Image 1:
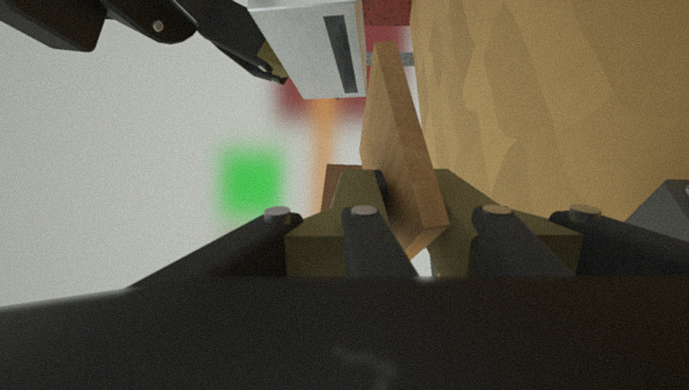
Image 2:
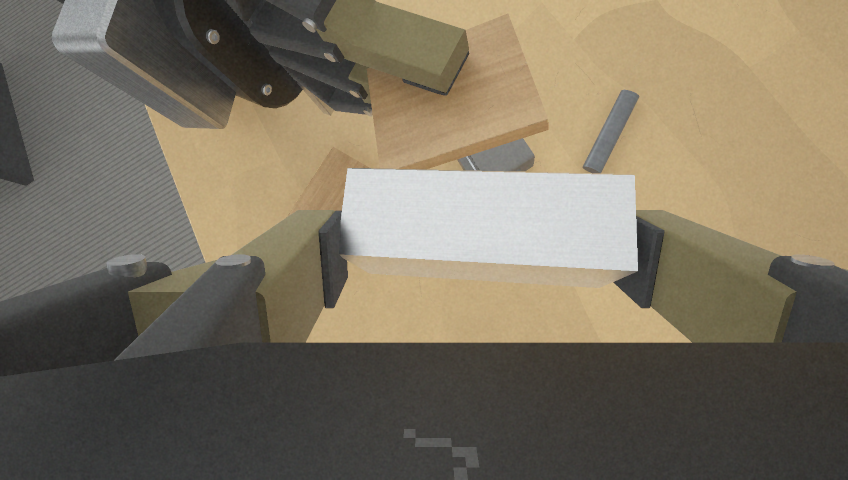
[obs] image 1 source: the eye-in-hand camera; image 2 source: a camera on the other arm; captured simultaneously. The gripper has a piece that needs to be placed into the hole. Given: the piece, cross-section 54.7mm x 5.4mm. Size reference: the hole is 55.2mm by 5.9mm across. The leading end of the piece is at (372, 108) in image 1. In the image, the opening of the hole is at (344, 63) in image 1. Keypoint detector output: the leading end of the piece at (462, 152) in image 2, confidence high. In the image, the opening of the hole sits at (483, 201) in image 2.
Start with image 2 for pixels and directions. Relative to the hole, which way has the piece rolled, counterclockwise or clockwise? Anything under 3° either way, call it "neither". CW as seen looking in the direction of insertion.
Clockwise

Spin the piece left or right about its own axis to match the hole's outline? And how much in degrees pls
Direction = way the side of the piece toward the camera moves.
Right, 10°

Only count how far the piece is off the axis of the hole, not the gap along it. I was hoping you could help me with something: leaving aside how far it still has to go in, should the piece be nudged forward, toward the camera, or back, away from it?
forward

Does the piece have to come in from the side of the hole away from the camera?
Yes

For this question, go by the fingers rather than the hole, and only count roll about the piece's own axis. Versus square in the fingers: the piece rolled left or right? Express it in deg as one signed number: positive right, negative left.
-3

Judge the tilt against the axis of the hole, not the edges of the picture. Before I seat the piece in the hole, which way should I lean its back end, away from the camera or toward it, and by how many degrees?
Toward the camera, by 12 degrees.

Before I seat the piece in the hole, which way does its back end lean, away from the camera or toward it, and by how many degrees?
Away from the camera, by 12 degrees.
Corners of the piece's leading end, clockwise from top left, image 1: (374, 42), (395, 40), (371, 148), (358, 150)
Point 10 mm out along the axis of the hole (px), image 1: (344, 90)
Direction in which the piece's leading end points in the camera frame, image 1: [-0.17, -0.92, 0.36]
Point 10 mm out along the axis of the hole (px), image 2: (484, 168)
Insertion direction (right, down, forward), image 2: [-0.08, 0.97, -0.22]
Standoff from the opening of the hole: 19.6 mm
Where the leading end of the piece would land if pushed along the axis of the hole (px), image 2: (458, 211)
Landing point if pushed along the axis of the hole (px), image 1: (371, 50)
